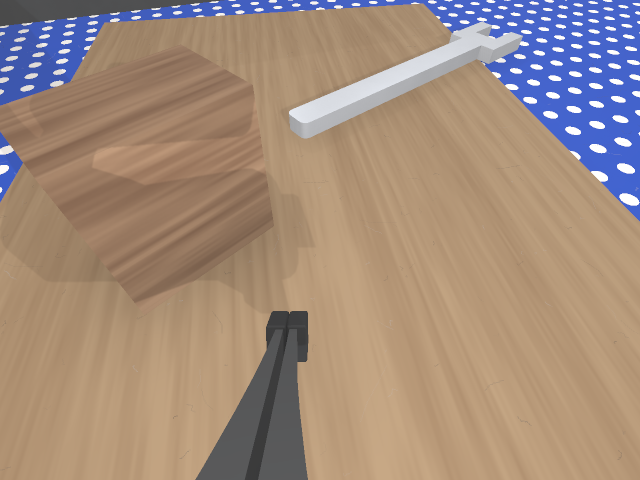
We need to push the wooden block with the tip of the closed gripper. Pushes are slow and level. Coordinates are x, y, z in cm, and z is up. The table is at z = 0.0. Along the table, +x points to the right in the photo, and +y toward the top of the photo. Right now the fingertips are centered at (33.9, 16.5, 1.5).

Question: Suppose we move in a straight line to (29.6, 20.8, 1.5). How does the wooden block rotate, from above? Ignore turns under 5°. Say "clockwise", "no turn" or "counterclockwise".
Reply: no turn

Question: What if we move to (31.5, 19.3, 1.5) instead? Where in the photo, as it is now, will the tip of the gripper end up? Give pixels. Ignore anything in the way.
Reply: (233, 261)

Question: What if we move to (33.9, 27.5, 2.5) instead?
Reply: (299, 125)
